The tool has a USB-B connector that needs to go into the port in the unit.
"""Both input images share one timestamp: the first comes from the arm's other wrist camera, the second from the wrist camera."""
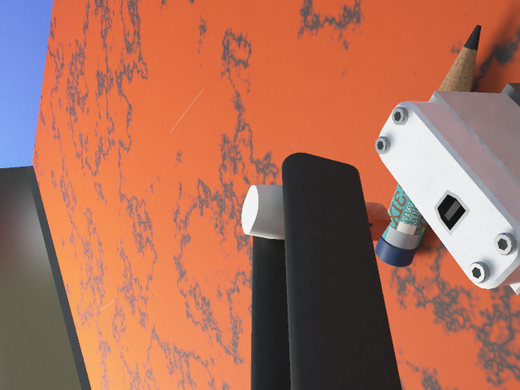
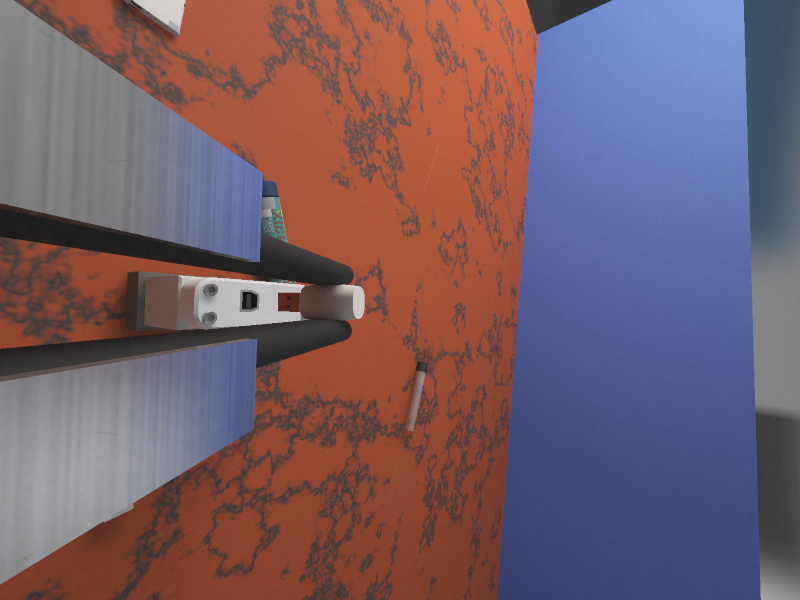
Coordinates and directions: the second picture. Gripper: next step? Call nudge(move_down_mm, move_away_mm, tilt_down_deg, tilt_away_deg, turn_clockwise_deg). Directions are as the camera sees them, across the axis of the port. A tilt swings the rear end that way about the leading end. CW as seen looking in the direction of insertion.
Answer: nudge(-0.1, 1.0, 1, -13, 0)

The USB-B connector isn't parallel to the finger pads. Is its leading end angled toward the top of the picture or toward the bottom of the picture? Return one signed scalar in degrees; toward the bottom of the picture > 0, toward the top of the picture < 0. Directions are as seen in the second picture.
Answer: 1
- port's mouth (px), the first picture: [450, 210]
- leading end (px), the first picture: [381, 220]
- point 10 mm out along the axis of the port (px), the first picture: [424, 213]
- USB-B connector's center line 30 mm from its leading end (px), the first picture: [274, 211]
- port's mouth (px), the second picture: [249, 300]
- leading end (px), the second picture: [283, 302]
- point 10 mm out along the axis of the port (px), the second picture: [262, 301]
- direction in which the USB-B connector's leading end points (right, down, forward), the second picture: [-0.94, 0.00, 0.34]
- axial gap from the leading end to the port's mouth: 26.3 mm
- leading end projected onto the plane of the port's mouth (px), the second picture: [247, 301]
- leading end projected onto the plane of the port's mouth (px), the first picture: [452, 213]

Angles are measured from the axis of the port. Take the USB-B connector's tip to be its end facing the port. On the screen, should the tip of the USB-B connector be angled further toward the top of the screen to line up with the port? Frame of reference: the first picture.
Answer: Yes

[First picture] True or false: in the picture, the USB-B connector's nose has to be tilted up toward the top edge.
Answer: True
